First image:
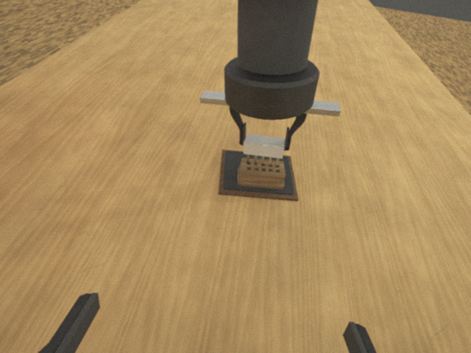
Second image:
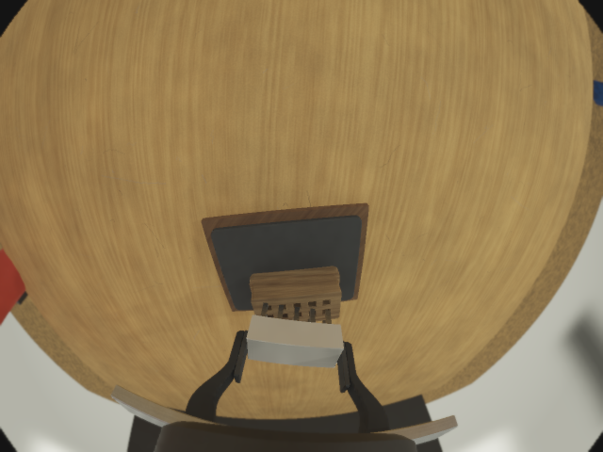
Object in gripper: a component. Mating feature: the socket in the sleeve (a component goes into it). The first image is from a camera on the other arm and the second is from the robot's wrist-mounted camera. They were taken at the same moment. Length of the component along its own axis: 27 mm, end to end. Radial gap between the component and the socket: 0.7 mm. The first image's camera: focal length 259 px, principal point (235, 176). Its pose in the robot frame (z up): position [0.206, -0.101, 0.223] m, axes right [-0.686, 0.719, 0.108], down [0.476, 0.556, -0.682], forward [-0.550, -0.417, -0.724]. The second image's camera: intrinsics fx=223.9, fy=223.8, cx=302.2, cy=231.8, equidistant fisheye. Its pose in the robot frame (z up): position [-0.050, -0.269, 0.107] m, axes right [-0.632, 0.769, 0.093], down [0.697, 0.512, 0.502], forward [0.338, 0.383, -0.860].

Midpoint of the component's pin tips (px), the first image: (262, 160)
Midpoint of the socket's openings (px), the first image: (263, 166)
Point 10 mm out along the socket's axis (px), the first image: (264, 160)
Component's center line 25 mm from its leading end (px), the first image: (264, 141)
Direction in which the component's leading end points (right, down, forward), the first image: [0.00, 0.75, 0.66]
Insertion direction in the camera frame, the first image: [-0.11, 0.68, 0.72]
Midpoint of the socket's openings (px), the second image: (297, 310)
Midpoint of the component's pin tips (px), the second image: (295, 313)
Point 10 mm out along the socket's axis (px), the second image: (299, 325)
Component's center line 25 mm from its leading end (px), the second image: (293, 353)
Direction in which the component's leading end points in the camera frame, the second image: [0.02, -0.43, 0.90]
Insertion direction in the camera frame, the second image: [-0.09, -0.50, 0.86]
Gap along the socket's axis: 5 mm
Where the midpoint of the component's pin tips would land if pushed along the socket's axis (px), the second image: (295, 306)
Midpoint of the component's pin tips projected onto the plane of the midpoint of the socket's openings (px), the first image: (262, 164)

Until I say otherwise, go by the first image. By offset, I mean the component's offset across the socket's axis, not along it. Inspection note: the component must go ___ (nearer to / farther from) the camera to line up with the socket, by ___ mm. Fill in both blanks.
Nearer to, 4 mm

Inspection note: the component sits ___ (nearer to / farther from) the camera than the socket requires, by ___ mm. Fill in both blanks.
Farther from, 4 mm

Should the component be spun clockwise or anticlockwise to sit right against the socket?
anticlockwise

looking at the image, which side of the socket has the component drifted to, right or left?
left

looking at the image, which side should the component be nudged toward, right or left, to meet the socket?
right

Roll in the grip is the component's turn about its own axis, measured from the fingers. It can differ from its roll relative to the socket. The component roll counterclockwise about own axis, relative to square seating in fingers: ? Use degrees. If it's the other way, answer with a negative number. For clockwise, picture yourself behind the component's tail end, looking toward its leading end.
0.0

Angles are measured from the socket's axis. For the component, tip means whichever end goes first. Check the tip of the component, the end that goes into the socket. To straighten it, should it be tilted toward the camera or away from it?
Away from it

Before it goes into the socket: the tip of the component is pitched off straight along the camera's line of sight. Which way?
Toward the lens
